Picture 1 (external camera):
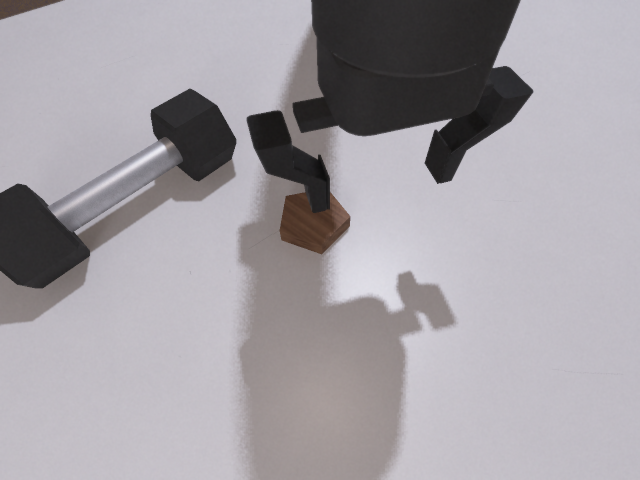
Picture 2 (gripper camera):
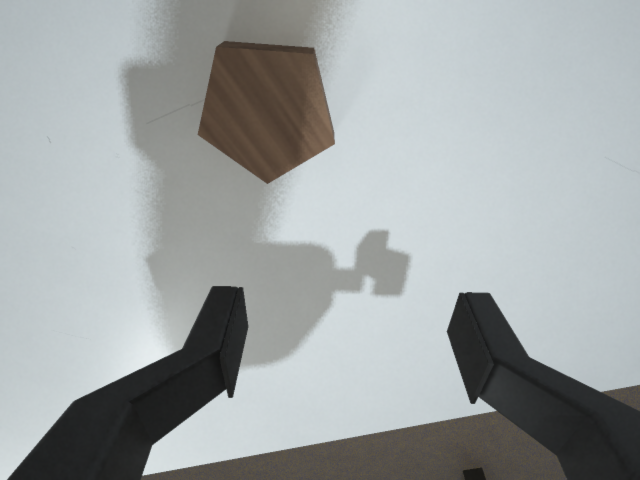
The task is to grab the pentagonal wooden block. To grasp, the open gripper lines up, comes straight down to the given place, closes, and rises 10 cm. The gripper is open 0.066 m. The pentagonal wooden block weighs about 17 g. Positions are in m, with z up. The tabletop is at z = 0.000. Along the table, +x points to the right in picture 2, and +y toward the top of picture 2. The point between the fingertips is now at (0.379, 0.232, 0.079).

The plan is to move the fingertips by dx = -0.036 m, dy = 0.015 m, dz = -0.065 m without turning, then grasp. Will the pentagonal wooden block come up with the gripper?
No
